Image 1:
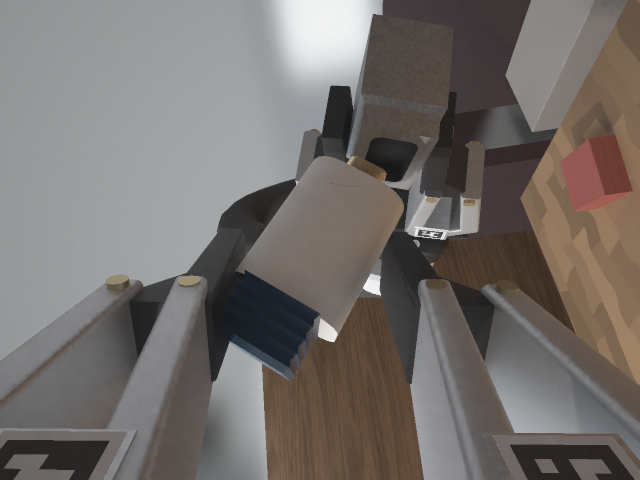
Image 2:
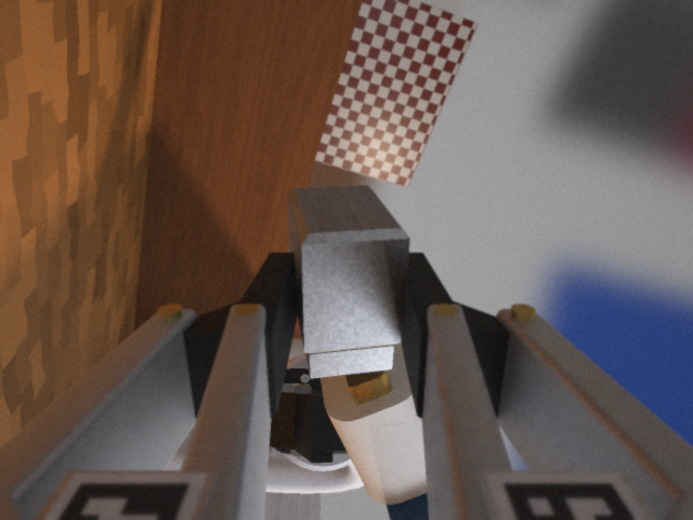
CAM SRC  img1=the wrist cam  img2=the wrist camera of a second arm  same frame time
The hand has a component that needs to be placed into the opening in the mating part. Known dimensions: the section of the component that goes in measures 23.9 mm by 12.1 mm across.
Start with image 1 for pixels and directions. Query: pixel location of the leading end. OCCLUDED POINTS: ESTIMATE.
[365, 180]

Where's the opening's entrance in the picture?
[387, 161]

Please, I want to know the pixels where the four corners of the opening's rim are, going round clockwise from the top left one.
[372, 135], [420, 144], [400, 183], [359, 176]

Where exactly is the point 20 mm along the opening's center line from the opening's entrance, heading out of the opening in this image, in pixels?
[380, 218]

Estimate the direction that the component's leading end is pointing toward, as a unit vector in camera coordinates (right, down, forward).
[0.50, -0.81, 0.31]

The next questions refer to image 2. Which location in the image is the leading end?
[359, 356]

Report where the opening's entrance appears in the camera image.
[340, 336]

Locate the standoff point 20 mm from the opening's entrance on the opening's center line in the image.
[339, 388]

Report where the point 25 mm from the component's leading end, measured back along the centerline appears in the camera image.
[384, 409]

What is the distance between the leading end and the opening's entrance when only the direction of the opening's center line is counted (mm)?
8

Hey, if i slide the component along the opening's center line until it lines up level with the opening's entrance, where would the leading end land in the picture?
[360, 336]

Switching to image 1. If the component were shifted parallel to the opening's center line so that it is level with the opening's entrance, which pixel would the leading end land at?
[368, 159]

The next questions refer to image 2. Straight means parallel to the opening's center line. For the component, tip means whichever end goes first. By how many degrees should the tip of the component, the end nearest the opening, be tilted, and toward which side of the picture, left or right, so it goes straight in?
21° to the right

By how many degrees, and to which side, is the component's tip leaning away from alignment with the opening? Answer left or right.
21 degrees, left

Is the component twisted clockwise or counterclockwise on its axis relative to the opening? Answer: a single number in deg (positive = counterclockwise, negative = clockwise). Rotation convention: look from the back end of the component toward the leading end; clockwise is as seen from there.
2

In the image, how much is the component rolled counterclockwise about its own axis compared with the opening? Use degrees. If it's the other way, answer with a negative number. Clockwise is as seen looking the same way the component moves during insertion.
2

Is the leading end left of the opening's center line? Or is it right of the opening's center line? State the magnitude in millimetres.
6 mm right

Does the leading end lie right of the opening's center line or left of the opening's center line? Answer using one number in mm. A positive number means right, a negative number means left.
6

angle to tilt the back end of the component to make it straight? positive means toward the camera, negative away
+5°
